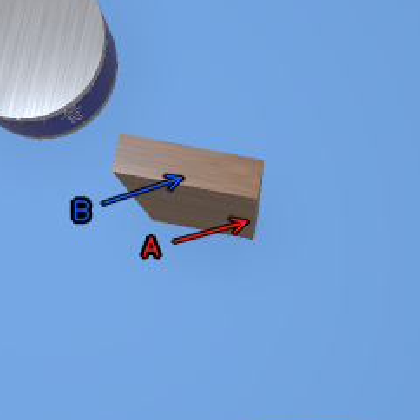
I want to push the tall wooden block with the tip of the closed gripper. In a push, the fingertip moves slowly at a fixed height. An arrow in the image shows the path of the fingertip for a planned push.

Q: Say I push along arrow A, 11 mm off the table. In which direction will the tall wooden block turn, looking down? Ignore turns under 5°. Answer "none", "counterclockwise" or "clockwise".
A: counterclockwise
